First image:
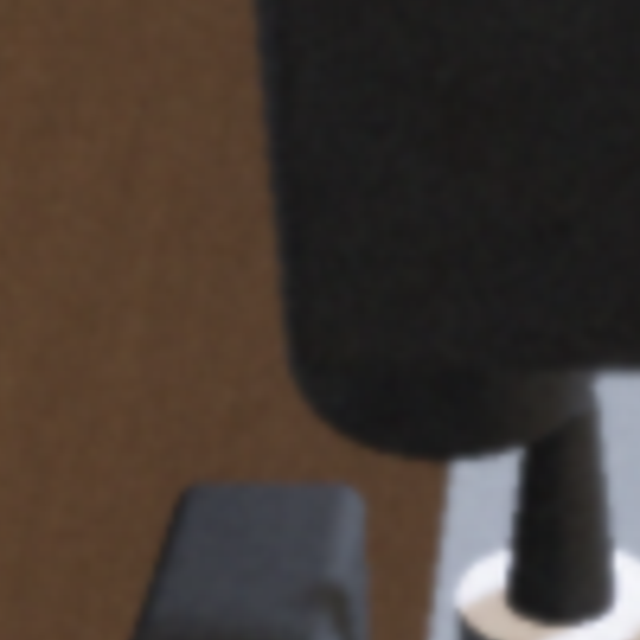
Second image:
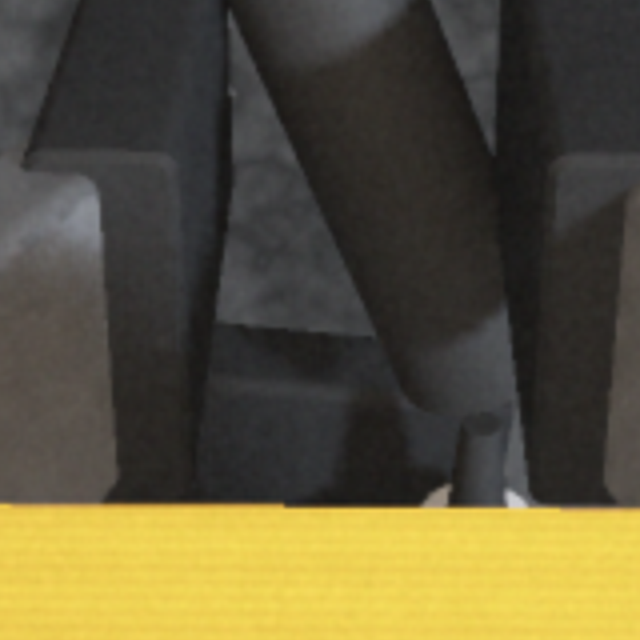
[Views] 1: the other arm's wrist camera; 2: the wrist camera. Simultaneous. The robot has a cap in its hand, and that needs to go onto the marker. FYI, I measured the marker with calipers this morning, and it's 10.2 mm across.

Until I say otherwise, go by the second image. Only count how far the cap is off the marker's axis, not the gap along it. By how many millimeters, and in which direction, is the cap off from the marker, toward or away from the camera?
5 mm away from the camera
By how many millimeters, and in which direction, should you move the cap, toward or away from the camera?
5 mm toward the camera
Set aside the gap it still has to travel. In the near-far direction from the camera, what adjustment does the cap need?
Move it nearer the camera.
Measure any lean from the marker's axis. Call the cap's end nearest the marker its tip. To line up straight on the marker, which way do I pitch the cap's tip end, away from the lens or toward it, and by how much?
Toward the lens, 3°
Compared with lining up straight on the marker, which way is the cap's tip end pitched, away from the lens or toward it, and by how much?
Away from the lens, 3°
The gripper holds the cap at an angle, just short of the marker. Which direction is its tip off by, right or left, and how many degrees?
Right, 20 degrees
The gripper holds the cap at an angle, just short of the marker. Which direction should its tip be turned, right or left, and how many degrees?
Left, 20 degrees
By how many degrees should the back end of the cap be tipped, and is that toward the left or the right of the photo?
20°, toward the right.
